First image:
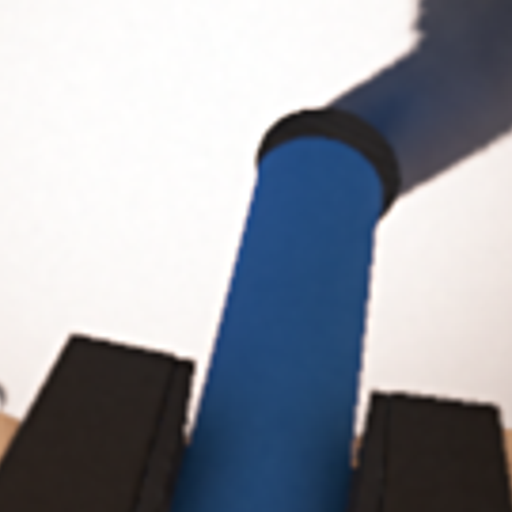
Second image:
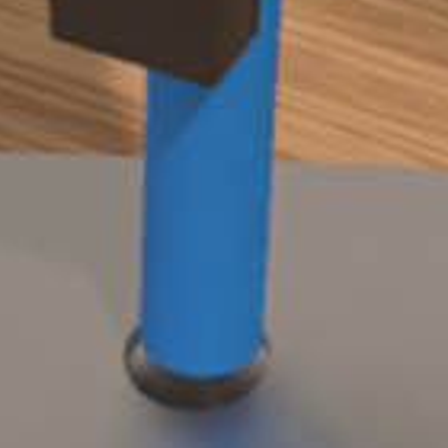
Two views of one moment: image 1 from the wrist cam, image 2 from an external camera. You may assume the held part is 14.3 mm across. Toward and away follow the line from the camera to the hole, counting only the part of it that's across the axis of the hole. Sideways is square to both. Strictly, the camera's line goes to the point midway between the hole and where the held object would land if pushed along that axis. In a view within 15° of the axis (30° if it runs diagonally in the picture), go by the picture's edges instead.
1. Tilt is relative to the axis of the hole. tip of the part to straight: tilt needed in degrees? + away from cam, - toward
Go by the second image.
+8.7°
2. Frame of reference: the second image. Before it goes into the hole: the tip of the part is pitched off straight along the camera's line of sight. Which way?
Toward the lens
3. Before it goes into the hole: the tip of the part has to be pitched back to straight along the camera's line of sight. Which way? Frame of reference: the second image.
Away from the lens
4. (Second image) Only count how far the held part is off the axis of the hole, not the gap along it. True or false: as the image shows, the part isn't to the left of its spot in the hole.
True
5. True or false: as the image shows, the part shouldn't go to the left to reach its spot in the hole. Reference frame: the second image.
False
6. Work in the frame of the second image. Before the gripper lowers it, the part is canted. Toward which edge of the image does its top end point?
Right
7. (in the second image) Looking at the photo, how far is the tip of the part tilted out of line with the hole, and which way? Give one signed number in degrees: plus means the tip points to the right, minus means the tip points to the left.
-5.5°
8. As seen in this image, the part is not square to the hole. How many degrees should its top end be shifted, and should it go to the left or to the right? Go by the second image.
5.5 degrees, to the left
